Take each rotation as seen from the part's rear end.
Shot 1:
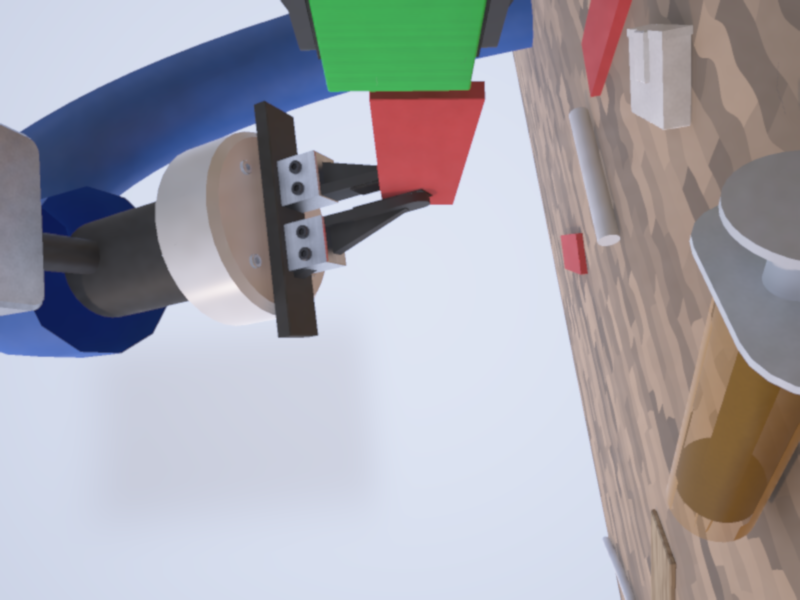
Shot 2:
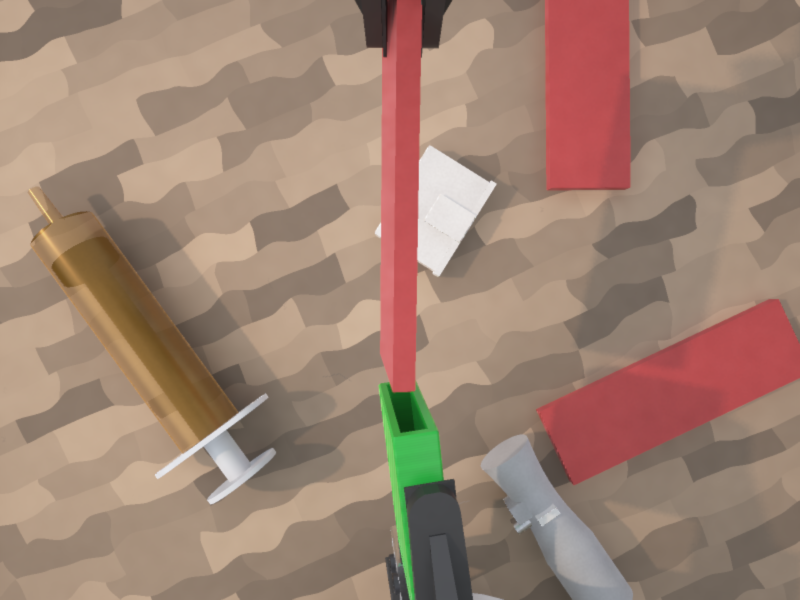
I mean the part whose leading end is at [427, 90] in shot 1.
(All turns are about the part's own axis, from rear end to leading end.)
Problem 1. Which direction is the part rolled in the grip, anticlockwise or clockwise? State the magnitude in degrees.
7° anticlockwise

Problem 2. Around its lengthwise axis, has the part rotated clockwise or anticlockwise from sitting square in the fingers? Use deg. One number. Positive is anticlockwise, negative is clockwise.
7
